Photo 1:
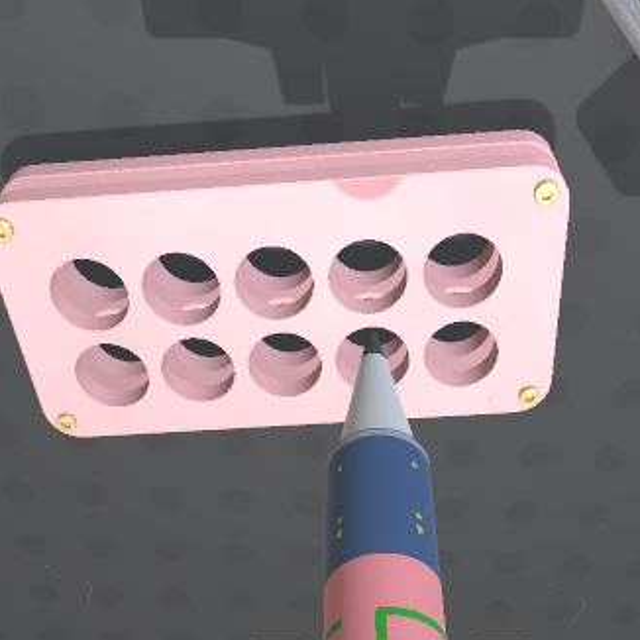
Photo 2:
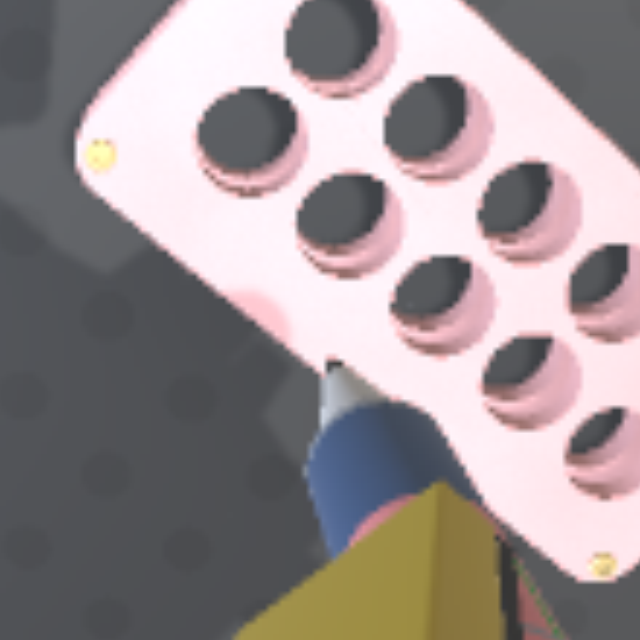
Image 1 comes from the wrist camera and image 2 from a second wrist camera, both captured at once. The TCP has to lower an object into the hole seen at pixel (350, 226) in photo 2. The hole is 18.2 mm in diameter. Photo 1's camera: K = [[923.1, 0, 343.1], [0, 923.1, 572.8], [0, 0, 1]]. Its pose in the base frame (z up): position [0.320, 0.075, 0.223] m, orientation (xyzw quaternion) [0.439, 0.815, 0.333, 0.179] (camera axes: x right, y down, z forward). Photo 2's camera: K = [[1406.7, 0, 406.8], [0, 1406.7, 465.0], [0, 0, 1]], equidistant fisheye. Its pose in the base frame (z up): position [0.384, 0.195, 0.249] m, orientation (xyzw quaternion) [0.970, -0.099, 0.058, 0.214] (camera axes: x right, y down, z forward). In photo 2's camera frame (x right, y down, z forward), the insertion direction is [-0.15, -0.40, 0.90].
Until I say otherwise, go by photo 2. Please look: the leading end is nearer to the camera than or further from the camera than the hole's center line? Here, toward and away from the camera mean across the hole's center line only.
further
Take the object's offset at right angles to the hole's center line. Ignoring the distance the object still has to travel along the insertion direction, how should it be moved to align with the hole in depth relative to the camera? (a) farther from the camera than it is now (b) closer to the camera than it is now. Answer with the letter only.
b
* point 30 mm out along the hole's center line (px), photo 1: (370, 347)
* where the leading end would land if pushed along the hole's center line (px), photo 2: (303, 272)
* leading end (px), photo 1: (372, 335)
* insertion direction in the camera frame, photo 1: [0.00, -0.70, 0.71]
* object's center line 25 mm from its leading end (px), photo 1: (375, 418)
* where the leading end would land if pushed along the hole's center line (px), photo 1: (367, 231)
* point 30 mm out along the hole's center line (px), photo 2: (374, 276)
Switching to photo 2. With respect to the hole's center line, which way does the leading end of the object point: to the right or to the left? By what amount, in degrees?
2° left
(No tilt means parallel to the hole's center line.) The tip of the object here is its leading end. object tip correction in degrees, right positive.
2
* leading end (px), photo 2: (331, 362)
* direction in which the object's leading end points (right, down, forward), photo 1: [0.00, -0.73, 0.68]
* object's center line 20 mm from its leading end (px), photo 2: (354, 411)
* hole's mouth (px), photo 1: (367, 277)
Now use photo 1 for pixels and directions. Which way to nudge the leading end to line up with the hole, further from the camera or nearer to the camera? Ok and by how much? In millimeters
10.9 mm further
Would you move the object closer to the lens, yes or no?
No
